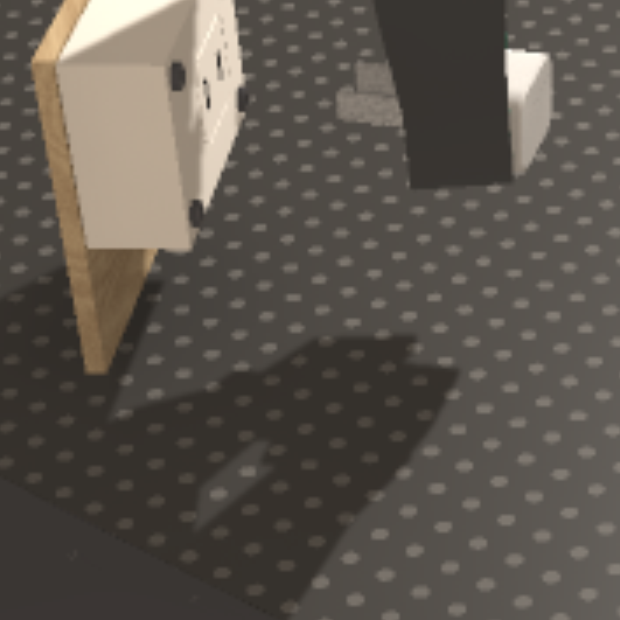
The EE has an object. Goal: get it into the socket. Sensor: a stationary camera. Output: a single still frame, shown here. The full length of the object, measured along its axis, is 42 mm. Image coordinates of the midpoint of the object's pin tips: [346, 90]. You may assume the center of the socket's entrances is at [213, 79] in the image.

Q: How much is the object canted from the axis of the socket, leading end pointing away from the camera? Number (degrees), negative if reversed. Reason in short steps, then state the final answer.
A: If it were straight, the object would be seen about 79° from end-on
It's seen about 72° from end-on
Its back end leans 79 - 72 = 7° nearer to the camera, so its leading end points further from the camera
Final answer: 7

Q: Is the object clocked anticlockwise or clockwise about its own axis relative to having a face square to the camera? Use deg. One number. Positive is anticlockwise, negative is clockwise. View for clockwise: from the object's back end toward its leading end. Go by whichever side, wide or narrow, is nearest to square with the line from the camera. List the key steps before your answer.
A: Across its leading end, its midline runs from [345, 77] to [347, 102]
Square to the camera, that would run from [348, 75] to [345, 104]
So it's rolled about 31° anticlockwise
Final answer: 31

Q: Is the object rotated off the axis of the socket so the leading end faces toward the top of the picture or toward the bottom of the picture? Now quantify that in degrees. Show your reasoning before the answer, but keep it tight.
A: Leading end at [346, 90]
30 mm back along its center line: [481, 106]
If it were straight, that would be at [485, 91]
The difference has a component of 14.9 px toward the bottom of the picture
At about 4.76 px/mm, that's 14.9 / 4.76 = 3.1 mm
Its back end leans asin(3.1 / 30) = 6° that way, so its leading end points toward the top of the picture
Final answer: up, 6°
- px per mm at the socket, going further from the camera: 1.1
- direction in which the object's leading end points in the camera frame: [-0.96, -0.14, 0.26]
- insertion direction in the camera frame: [-0.99, -0.02, 0.14]
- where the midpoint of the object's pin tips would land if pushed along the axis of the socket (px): [214, 89]
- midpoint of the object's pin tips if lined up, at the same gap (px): [346, 80]
